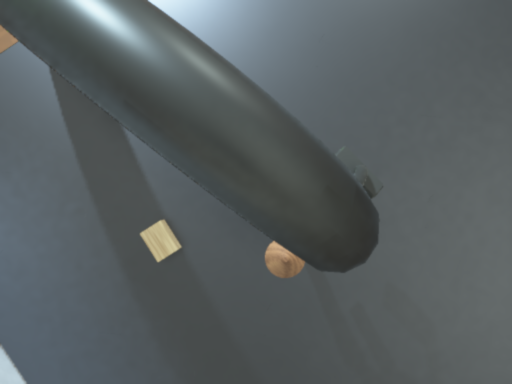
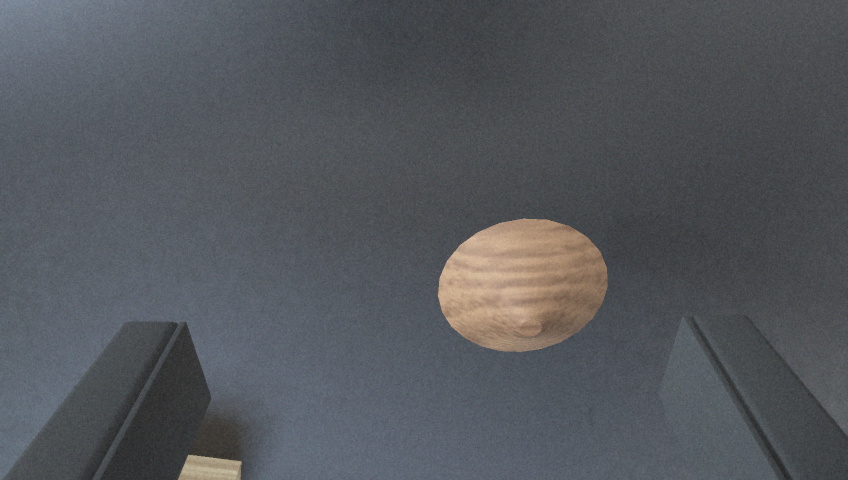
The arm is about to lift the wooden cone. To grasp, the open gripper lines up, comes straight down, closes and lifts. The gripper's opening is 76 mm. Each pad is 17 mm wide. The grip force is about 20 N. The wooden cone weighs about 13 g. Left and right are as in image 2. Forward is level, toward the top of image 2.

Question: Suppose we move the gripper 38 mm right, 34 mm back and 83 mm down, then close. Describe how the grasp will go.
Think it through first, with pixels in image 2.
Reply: Open fingertips: (429, 248) and (666, 245)
Their height above the table: 9 mm
Way in: clear.
The fingers overlap it by 1 mm from their tips.
They only catch its edge, so the first finger pushes it aside.
Answer: A finger catches its edge, and pushes it aside.

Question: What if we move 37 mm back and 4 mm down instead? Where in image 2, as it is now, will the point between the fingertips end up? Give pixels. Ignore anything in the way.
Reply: (431, 474)

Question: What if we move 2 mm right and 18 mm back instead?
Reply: (441, 431)
